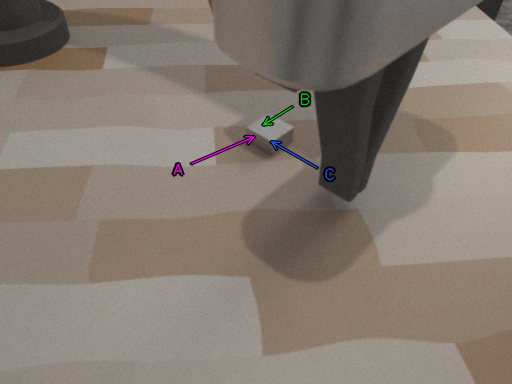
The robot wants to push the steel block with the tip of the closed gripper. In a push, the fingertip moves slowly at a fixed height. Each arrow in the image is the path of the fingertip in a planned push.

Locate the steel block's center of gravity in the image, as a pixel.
[269, 134]
